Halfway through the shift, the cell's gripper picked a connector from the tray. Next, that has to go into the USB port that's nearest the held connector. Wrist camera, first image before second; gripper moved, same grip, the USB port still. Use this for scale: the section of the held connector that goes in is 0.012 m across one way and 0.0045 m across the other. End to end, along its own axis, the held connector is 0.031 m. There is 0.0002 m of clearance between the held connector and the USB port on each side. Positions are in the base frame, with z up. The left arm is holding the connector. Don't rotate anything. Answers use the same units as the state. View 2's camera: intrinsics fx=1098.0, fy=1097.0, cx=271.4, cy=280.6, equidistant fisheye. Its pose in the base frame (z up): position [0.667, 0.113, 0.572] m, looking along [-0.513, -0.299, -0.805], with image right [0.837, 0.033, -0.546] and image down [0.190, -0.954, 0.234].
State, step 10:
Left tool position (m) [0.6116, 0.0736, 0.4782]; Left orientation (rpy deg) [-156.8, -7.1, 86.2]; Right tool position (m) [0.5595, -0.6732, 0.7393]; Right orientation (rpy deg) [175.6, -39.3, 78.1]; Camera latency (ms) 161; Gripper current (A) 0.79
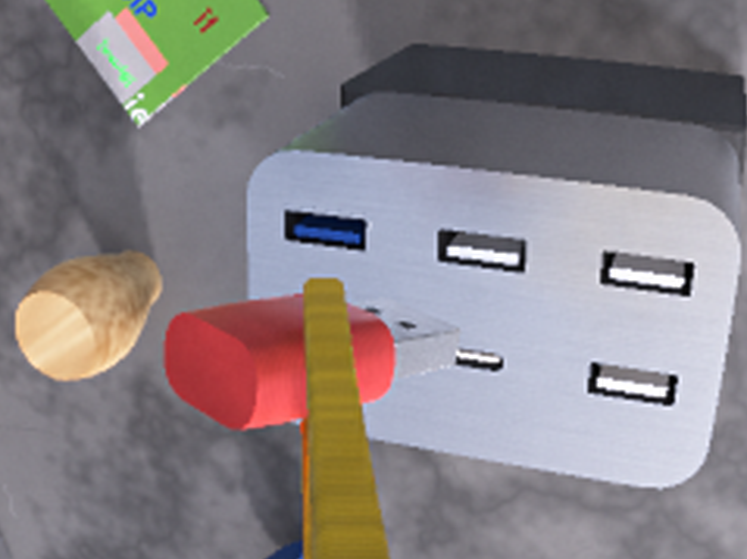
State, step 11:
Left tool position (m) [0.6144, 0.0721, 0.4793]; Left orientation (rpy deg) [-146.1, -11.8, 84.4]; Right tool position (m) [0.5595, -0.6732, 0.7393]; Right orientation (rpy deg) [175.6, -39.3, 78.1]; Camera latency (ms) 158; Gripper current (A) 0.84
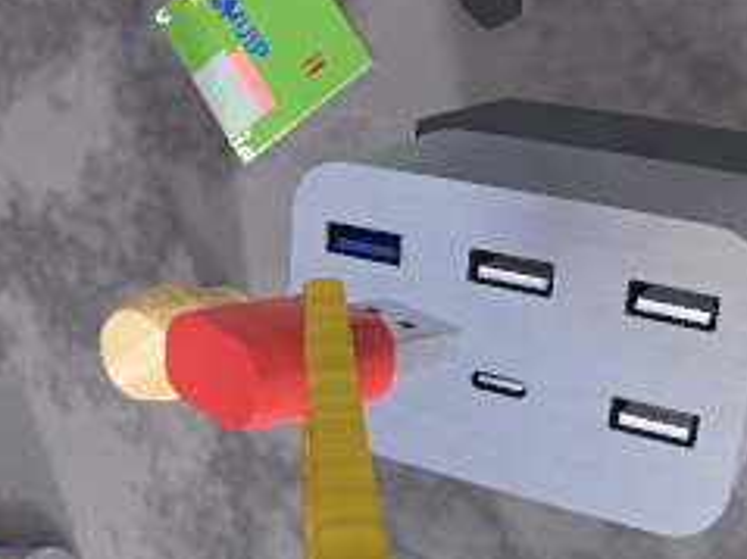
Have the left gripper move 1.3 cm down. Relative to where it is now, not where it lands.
[0.0000, 0.0000, -0.0130]
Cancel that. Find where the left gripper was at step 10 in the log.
[0.6116, 0.0736, 0.4782]
